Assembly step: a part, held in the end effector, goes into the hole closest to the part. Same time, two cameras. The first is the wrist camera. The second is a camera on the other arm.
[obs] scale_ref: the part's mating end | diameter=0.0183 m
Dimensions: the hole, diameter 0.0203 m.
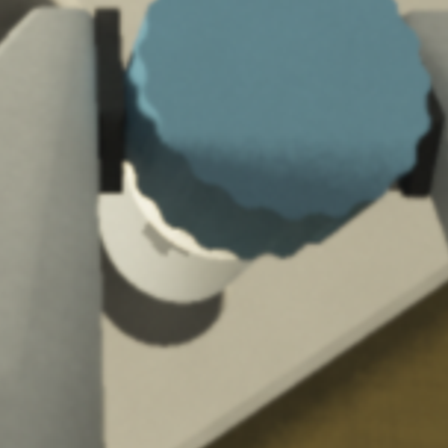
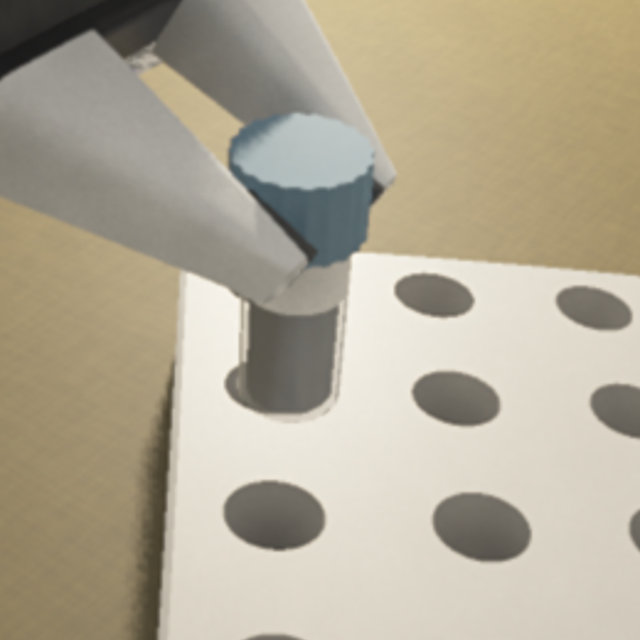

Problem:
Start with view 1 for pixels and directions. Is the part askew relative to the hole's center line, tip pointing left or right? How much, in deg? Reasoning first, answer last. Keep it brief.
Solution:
Tip at (175, 218)
50 mm back along its center line: (282, 68)
If it were straight, that would be at (224, 66)
The difference has a component of 58.0 px right
At about 12.83 px/mm, that's 58.0 / 12.83 = 4.5 mm
Its rear end leans asin(4.5 / 50) = 5° that way, so its tip points left
Final answer: 5 degrees left
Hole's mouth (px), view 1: (160, 266)
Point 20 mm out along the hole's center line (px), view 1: (170, 234)
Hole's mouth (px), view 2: (274, 514)
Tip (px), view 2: (288, 392)
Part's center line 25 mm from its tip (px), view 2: (295, 280)
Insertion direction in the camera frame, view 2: [0.01, 0.73, 0.68]
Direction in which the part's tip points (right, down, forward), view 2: [0.07, 0.68, 0.73]
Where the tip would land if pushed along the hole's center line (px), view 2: (274, 513)
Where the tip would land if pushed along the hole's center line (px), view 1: (159, 268)
